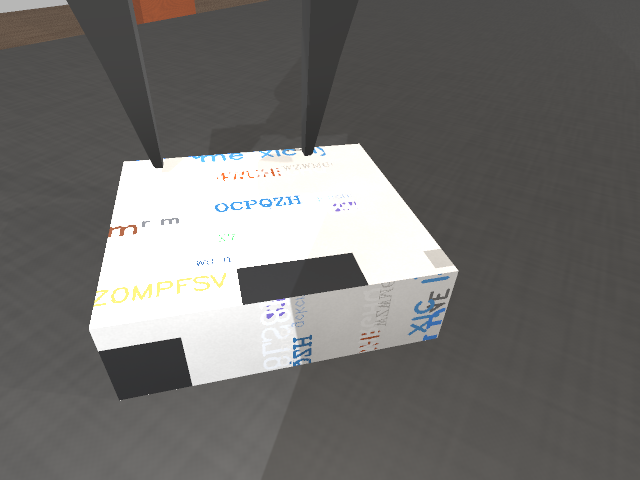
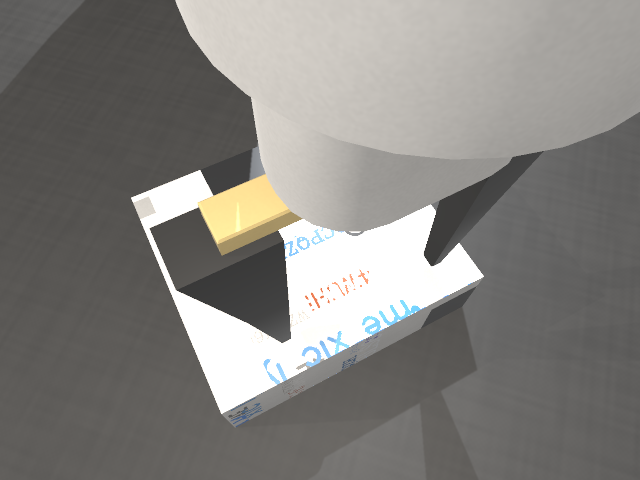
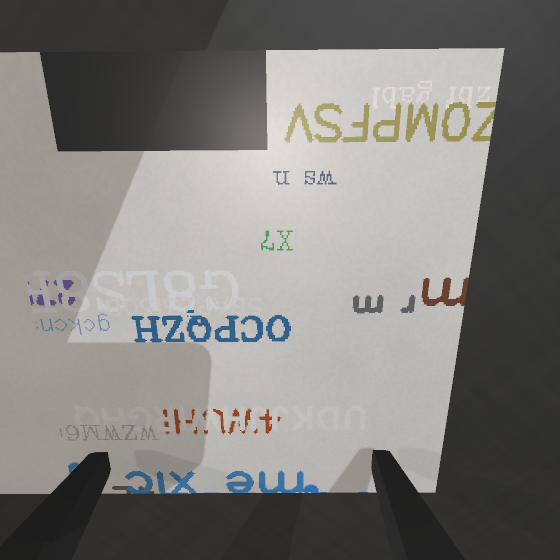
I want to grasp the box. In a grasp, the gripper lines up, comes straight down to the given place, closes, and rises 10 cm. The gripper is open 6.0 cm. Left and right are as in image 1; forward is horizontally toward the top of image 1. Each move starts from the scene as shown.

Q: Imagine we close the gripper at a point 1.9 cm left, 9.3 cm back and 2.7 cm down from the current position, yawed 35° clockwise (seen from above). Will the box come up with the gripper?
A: No

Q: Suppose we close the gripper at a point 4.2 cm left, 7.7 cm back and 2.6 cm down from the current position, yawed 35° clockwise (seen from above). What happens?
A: A finger hits the box on the way in.

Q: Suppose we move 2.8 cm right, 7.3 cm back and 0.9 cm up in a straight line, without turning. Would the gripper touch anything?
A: No

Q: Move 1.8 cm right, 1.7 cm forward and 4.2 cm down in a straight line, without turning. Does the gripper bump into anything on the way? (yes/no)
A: yes

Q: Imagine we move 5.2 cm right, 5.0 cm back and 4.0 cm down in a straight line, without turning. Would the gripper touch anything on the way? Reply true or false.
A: true

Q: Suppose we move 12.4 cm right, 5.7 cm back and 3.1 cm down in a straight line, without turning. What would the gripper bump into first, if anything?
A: The box
